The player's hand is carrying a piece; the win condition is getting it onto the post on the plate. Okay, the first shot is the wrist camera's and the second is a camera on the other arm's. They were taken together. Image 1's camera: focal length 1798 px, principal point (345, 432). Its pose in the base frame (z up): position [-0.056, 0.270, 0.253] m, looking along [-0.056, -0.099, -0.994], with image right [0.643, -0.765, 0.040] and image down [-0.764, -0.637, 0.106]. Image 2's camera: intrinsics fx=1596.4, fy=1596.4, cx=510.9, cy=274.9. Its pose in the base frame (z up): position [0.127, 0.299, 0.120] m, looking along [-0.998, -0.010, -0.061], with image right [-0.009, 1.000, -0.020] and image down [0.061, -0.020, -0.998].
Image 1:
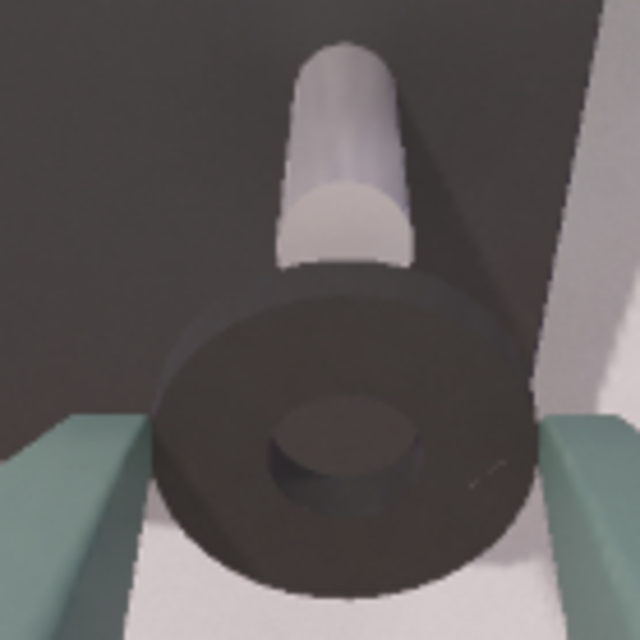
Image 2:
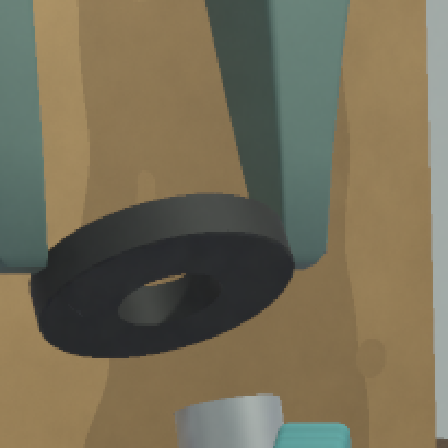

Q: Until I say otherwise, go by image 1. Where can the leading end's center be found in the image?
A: (344, 417)
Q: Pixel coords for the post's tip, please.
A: (344, 248)
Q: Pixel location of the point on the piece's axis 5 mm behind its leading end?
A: (345, 455)
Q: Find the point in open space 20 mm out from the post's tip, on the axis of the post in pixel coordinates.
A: (344, 324)
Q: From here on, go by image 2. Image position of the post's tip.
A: (227, 405)
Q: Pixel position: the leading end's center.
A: (170, 299)
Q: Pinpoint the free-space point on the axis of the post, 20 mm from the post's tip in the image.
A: (203, 236)
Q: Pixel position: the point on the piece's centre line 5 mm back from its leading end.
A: (160, 263)
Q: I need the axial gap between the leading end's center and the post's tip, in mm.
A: 15 mm
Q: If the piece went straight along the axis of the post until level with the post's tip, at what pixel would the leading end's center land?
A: (187, 422)
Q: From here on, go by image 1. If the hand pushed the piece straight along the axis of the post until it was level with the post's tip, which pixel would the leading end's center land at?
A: (344, 353)
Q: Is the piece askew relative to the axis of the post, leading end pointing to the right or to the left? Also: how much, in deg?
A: 0°
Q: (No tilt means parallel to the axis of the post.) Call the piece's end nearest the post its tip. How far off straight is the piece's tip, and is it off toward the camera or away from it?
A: 15°, toward the camera
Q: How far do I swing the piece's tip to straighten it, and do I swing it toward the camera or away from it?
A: 15°, away from the camera
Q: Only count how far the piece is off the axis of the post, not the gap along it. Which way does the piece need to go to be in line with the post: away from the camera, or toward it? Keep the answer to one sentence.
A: It needs to go toward the camera.
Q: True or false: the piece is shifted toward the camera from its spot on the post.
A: False
